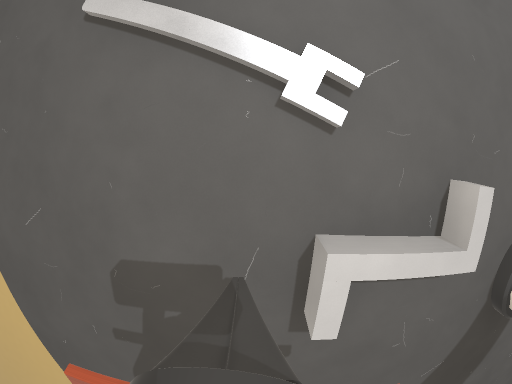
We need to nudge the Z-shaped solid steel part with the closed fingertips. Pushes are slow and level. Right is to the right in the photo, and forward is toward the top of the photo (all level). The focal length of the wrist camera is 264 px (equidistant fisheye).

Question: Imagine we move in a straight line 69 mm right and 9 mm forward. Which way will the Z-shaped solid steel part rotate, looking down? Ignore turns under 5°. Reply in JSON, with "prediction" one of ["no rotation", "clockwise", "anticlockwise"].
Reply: {"prediction": "no rotation"}

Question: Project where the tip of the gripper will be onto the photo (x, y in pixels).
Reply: (359, 268)
